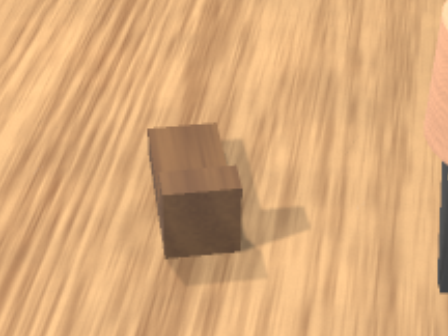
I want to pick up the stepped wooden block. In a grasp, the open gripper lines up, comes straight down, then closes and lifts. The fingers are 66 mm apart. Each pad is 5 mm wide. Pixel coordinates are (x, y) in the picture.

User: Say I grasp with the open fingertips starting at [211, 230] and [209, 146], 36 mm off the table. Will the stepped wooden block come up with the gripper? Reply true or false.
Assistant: true
